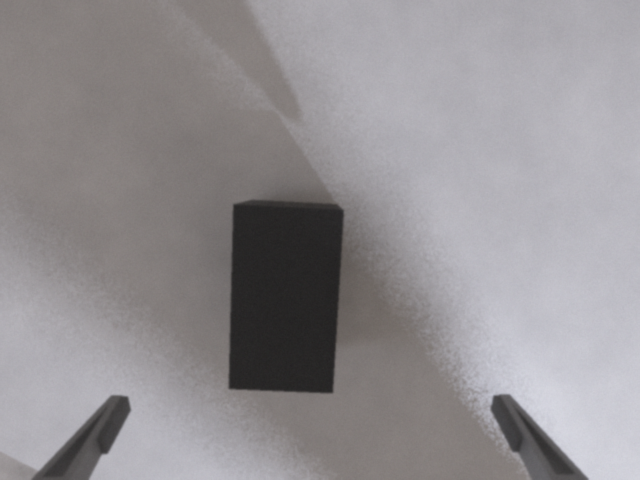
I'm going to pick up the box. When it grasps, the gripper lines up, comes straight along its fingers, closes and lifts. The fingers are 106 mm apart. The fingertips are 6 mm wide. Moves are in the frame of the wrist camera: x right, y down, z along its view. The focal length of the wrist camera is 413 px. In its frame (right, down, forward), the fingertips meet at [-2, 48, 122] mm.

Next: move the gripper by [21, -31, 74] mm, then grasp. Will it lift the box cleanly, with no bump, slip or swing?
No

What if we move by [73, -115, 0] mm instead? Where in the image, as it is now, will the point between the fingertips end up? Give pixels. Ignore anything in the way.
[561, 10]

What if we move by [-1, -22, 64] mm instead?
[312, 297]
